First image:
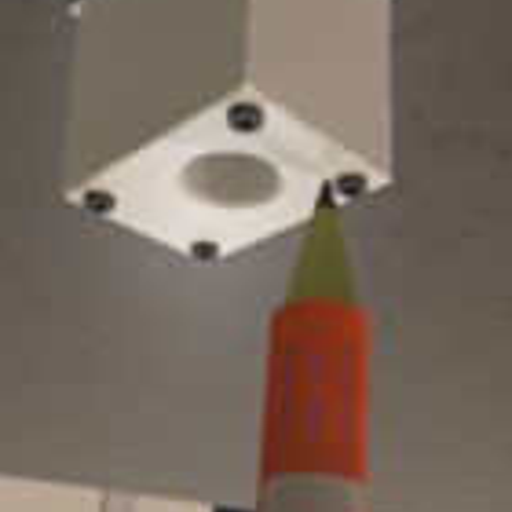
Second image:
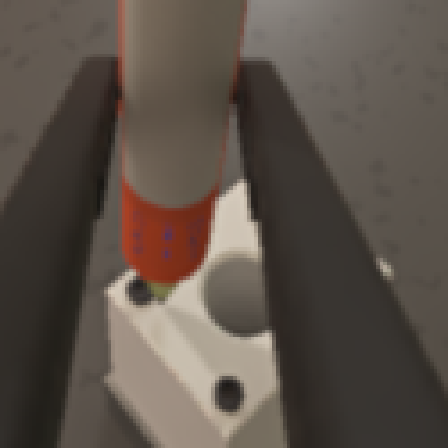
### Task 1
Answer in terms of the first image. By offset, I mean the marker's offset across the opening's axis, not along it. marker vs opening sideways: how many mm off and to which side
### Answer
18.2 mm, right
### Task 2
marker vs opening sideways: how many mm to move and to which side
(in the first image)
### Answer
18.2 mm, left
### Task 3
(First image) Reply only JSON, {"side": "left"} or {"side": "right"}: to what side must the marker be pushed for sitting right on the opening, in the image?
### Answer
{"side": "left"}
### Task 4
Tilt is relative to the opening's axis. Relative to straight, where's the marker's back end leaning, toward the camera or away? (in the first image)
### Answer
It's leaning toward the camera.
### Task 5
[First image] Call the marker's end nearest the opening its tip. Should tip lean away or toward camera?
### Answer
toward
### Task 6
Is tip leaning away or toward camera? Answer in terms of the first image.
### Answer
away
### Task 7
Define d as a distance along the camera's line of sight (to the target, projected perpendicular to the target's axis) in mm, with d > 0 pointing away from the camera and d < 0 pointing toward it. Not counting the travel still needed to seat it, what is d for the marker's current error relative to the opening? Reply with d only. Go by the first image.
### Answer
-3.7
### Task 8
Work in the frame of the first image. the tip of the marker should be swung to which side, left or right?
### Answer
left
